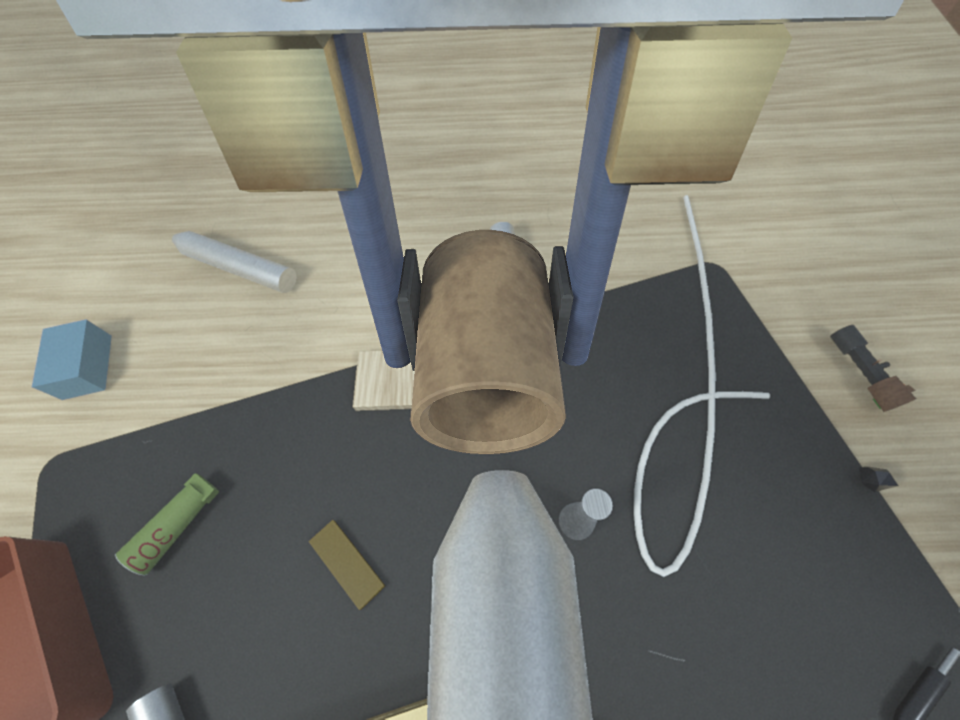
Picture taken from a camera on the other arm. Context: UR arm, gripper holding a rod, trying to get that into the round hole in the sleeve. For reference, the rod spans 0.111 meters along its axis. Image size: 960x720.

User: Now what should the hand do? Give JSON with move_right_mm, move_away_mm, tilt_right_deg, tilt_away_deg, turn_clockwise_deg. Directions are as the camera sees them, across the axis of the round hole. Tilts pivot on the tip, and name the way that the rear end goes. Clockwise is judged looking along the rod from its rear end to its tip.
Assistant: {"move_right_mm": -1.8, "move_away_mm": 2.5, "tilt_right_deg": 0, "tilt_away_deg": 0, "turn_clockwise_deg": 0}
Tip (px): (500, 480)
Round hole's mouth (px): (488, 424)
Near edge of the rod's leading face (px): (500, 470)
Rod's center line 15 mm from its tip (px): (503, 581)
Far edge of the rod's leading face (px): (500, 490)
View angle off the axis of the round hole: 63 degrees
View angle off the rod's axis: 70 degrees
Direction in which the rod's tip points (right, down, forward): [-0.01, -0.82, 0.57]
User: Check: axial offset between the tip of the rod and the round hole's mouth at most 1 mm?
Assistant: No
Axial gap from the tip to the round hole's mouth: 12 mm
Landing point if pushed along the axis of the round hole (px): (497, 417)
